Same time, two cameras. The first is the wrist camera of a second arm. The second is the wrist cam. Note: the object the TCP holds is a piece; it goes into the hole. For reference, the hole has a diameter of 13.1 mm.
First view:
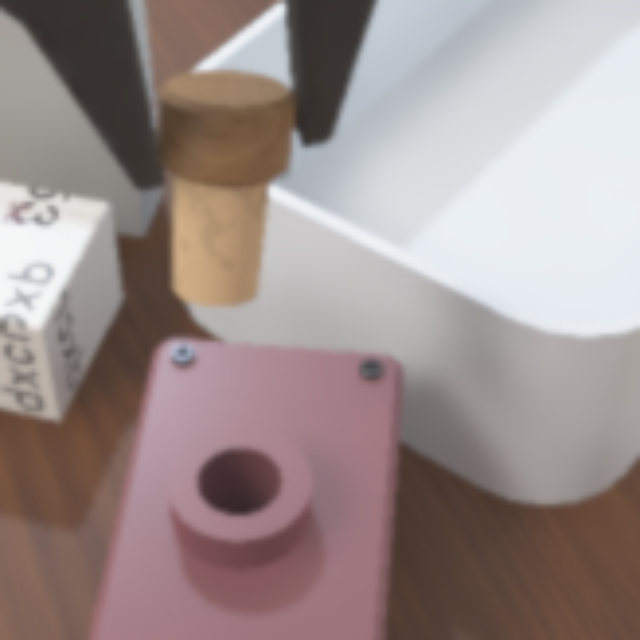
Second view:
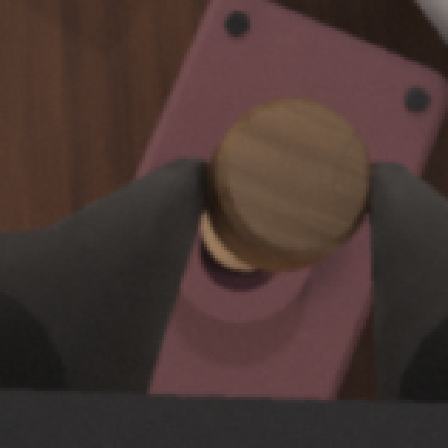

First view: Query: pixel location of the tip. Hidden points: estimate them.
(216, 289)
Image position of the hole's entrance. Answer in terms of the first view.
(239, 481)
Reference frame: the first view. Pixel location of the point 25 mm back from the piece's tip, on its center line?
(226, 110)
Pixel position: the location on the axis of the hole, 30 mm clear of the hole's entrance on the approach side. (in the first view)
(233, 348)
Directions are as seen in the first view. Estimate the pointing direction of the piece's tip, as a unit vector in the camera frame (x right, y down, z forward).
[-0.04, 0.85, 0.52]
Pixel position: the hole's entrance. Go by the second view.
(241, 247)
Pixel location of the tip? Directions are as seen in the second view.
(246, 223)
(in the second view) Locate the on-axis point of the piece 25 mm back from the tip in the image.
(291, 180)
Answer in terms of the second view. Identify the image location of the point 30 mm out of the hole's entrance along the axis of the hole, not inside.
(245, 287)
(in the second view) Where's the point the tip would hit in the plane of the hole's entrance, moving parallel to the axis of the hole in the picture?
(242, 190)
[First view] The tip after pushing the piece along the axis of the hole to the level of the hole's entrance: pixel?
(224, 439)
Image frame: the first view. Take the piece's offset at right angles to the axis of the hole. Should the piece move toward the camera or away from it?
toward
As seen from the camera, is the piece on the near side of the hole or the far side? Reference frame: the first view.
far
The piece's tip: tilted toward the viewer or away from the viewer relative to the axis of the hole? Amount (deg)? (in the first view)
Toward, 20 deg
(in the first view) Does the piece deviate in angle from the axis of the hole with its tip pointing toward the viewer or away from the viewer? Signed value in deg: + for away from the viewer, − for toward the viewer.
-20
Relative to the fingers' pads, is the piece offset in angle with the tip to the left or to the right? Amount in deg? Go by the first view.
Left, 15 deg
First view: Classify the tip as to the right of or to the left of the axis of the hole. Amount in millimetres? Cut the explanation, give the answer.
Left, 1.9 mm
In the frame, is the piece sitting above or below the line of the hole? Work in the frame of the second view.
Above
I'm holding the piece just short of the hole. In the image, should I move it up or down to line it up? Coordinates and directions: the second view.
down
